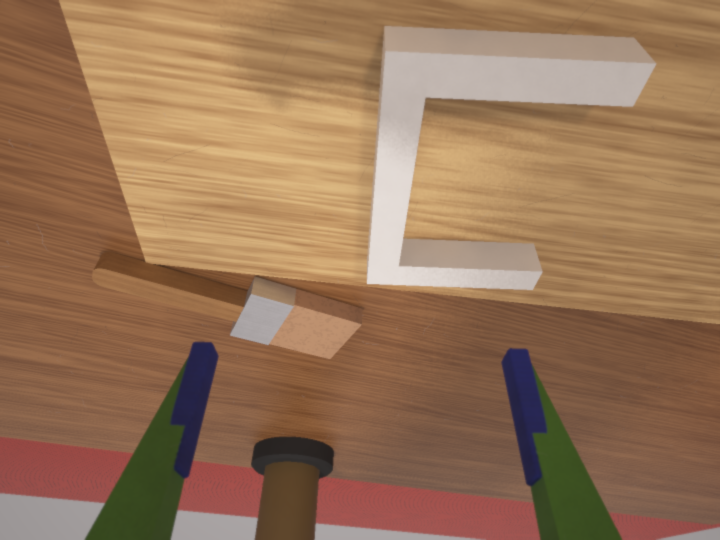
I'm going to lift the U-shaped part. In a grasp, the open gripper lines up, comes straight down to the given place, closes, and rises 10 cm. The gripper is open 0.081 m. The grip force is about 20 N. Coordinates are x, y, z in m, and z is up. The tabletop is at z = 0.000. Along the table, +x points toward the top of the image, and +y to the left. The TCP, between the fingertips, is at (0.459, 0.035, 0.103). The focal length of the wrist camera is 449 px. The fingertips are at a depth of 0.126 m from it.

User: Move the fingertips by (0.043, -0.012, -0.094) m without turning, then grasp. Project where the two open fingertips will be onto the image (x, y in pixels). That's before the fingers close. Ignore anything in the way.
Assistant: (282, 43) and (519, 47)

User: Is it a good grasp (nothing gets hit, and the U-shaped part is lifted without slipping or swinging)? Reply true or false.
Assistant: false
